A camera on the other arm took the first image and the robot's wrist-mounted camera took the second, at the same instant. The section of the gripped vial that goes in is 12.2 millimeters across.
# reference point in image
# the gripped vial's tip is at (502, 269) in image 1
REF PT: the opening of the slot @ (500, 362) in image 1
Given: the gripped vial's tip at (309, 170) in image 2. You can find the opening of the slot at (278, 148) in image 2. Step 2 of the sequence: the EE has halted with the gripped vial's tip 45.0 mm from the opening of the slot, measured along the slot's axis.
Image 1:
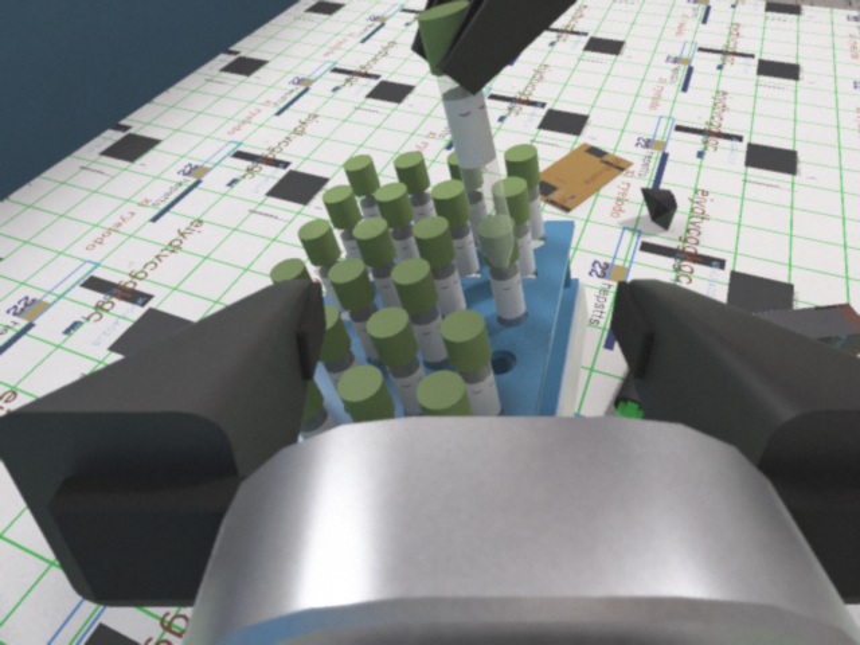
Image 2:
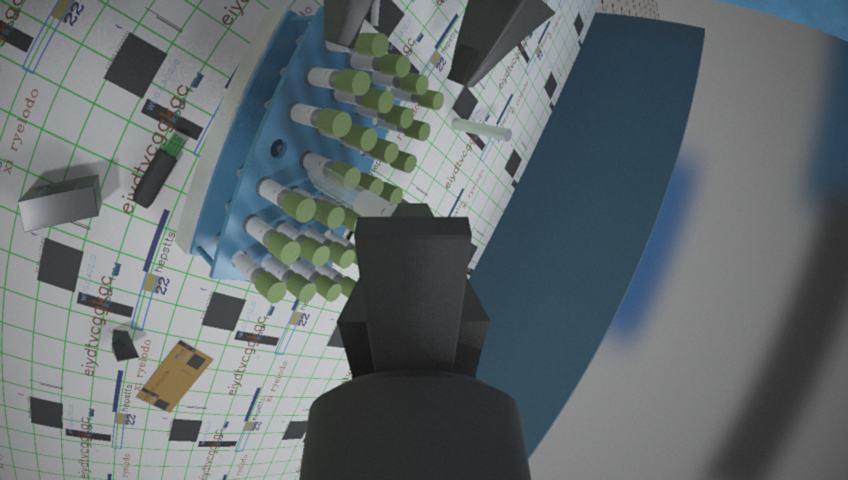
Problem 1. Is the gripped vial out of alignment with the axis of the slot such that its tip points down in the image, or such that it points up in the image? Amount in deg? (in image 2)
up, 4°

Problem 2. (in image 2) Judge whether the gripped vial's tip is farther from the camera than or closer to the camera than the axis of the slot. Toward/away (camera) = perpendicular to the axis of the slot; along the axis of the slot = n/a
closer

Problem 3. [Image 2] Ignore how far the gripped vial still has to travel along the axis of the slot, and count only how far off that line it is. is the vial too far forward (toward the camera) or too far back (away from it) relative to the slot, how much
too far forward, 6.6 mm

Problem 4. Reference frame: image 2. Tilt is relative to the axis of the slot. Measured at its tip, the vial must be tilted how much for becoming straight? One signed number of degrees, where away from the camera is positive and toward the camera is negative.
+4°
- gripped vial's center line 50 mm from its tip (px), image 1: (472, 136)
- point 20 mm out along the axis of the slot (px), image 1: (492, 327)
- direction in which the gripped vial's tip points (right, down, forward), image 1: [0.26, 0.76, 0.60]
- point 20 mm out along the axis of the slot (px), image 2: (295, 155)
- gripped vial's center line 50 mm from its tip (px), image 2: (373, 207)
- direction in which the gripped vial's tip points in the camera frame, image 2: [-0.79, -0.46, 0.40]
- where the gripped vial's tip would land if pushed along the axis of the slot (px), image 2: (268, 152)
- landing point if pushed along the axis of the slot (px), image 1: (518, 354)

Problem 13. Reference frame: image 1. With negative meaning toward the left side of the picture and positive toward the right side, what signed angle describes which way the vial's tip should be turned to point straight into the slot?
-2°

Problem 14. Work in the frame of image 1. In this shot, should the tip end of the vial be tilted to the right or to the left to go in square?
It should be tilted to the left.
